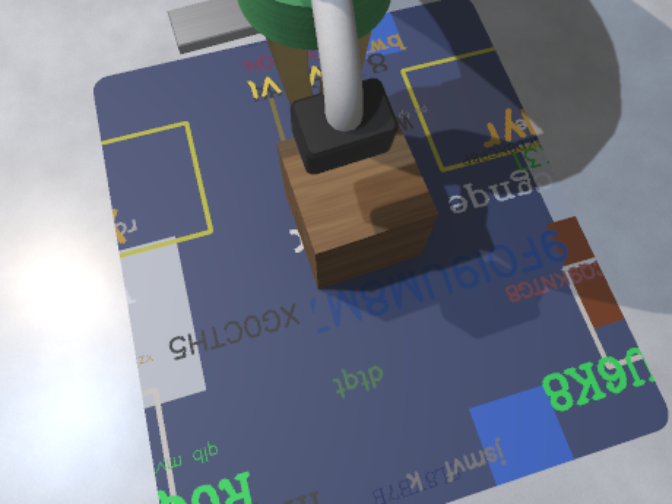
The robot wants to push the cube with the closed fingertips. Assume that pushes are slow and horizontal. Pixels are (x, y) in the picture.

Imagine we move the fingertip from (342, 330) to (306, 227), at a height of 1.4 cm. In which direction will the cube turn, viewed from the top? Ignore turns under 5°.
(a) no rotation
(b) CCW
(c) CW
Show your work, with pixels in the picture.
In the picture, it goes mostly up.
The center of mass is at (353, 202). Projected to the push's height, it's at (352, 214).
The push's line passes left of the center of mass.
Pushing up, left of the center of mass, turns it clockwise.
Answer: c
